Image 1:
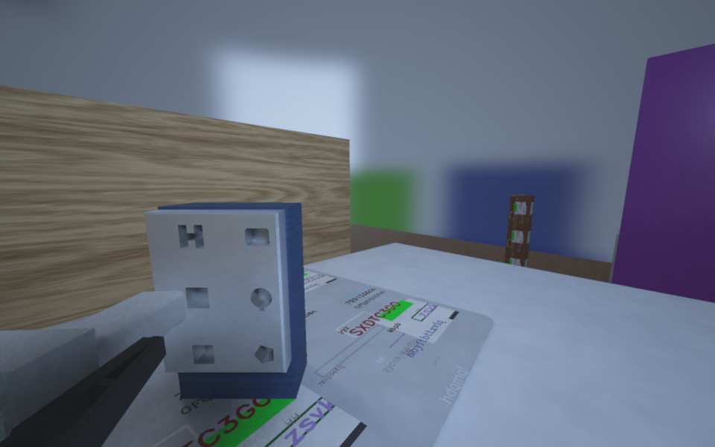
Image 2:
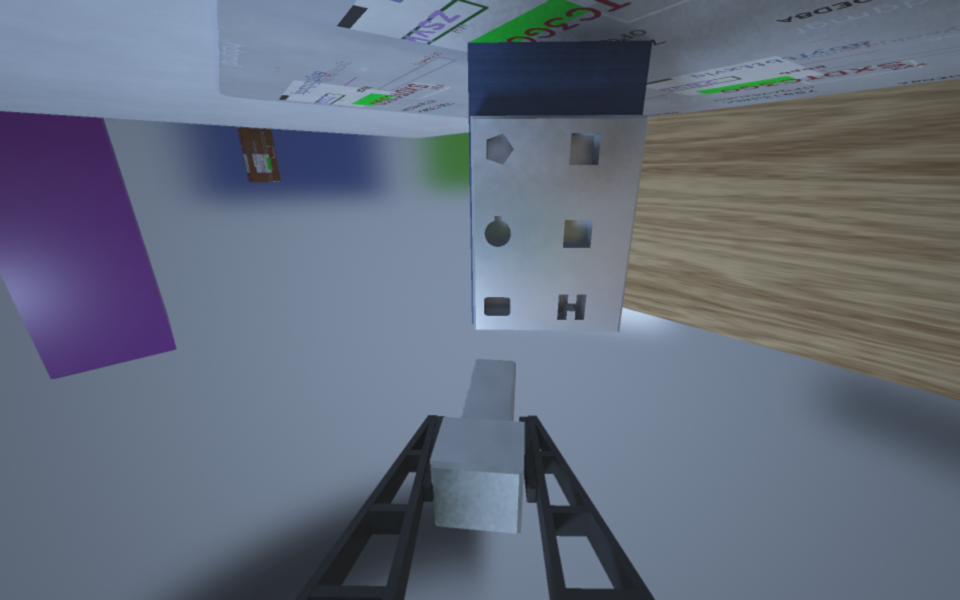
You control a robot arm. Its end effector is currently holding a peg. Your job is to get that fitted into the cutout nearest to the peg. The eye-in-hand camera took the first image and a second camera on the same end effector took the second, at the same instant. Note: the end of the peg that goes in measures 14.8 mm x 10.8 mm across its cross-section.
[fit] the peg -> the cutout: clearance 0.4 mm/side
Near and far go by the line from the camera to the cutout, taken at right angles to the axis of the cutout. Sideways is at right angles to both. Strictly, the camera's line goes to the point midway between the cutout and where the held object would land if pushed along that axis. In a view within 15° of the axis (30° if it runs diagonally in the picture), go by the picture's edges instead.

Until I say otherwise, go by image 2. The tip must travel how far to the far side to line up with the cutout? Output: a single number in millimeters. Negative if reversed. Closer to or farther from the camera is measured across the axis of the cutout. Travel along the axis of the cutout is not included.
7.1
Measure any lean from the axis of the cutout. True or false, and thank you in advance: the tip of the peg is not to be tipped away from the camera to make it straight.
False
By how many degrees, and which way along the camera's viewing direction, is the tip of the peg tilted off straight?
3° toward the camera
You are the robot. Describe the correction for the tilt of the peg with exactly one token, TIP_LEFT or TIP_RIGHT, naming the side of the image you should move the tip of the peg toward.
TIP_LEFT
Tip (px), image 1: [163, 306]
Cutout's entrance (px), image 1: [257, 237]
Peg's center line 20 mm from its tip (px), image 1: [115, 334]
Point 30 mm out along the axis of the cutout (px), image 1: [236, 247]
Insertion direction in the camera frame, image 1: [0.00, -0.17, 0.99]
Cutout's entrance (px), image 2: [497, 306]
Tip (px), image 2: [495, 372]
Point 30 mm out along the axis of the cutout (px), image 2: [496, 326]
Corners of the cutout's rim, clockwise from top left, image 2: [483, 297], [510, 297], [510, 316], [483, 315]
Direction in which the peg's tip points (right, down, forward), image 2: [0.10, -0.39, 0.91]
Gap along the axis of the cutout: 87.3 mm
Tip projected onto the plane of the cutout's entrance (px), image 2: [497, 295]
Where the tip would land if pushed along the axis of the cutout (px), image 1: [258, 247]
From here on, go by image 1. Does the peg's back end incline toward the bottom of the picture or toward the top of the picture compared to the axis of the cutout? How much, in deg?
Up, 1°
